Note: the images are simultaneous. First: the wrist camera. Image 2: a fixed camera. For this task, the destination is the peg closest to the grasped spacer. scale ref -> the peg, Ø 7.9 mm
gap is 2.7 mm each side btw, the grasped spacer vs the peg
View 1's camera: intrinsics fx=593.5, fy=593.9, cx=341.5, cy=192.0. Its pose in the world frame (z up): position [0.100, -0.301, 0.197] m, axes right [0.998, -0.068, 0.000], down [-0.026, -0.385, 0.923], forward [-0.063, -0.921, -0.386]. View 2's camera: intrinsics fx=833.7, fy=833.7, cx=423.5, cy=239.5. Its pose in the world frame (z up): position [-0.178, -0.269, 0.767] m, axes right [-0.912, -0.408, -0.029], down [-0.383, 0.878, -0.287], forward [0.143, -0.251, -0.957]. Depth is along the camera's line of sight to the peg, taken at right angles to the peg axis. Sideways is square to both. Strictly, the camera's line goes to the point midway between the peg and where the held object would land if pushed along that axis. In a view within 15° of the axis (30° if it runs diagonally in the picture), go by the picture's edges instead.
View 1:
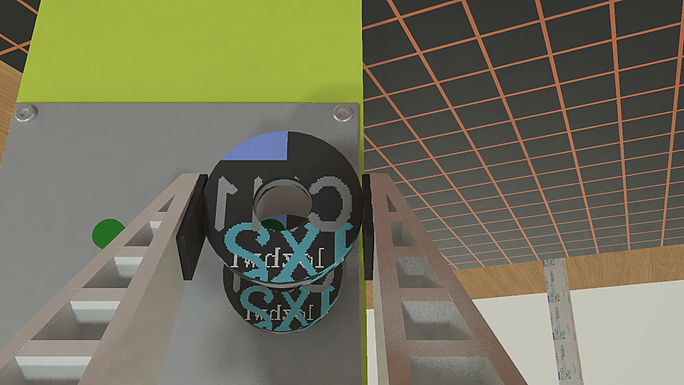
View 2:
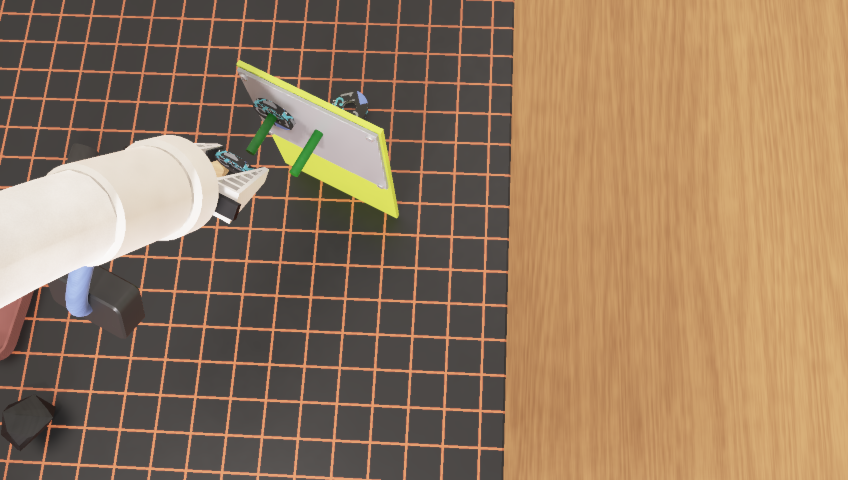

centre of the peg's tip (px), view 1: (269, 233)
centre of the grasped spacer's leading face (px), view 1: (284, 211)
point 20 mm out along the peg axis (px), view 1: (259, 204)
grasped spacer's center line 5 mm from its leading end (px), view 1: (282, 203)
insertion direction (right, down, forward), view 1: [0.00, 0.39, 0.92]
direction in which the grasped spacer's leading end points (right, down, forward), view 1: [0.00, 0.38, 0.93]
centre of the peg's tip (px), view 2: (250, 152)
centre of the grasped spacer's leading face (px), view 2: (238, 162)
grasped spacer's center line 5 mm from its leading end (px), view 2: (235, 167)
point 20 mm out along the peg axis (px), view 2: (236, 173)
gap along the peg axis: 11 mm
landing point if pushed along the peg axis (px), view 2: (245, 151)
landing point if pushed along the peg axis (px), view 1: (288, 227)

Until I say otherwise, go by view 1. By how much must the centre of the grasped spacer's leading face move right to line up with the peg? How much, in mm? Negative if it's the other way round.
-5

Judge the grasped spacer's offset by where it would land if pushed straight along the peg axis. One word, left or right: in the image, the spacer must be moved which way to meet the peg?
left

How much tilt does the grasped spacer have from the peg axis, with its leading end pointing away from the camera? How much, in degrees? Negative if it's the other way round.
0
